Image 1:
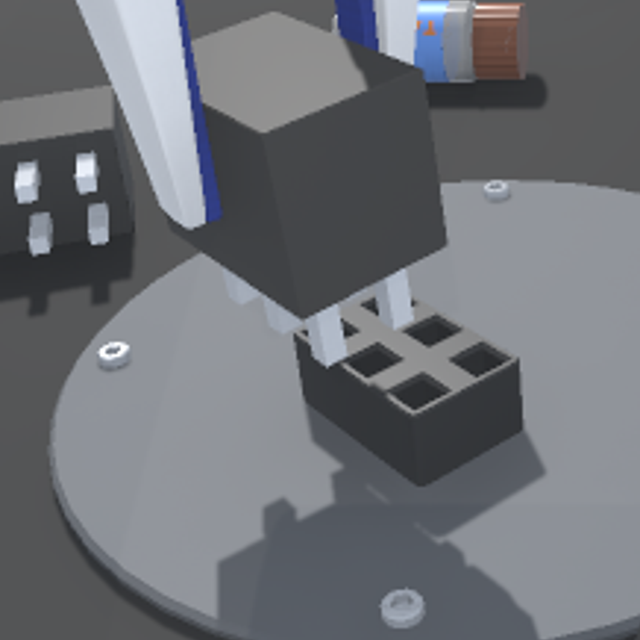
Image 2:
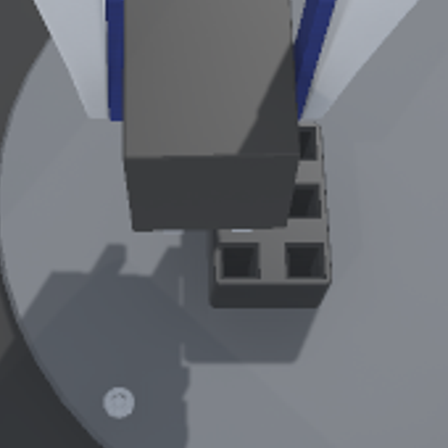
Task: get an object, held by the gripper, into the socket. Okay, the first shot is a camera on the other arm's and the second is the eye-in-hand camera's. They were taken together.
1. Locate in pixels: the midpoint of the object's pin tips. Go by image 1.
(318, 307)
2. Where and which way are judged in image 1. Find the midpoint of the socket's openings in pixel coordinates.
(403, 344)
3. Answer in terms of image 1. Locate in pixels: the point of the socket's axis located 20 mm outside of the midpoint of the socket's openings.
(390, 234)
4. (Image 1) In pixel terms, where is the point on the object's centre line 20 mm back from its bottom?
(295, 192)
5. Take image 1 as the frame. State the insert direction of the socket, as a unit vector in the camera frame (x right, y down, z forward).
[0.06, 0.88, 0.47]
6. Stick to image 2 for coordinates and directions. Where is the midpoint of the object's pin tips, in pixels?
(205, 161)
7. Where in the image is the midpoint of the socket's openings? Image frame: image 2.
(269, 201)
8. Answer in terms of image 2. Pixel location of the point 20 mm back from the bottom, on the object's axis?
(206, 107)
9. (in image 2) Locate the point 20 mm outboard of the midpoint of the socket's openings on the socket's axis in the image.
(283, 153)
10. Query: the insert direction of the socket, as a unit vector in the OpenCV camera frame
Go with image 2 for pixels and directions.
[0.00, 0.38, 0.93]
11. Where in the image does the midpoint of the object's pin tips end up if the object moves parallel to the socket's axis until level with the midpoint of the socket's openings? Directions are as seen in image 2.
(201, 187)
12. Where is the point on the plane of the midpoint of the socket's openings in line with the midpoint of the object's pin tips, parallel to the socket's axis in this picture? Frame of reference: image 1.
(327, 369)
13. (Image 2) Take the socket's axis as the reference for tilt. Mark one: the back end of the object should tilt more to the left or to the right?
right
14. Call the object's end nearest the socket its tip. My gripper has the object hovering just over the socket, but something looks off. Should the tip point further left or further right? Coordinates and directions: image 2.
Further left.
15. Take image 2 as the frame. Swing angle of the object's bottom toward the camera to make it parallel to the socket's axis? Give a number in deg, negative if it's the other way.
1
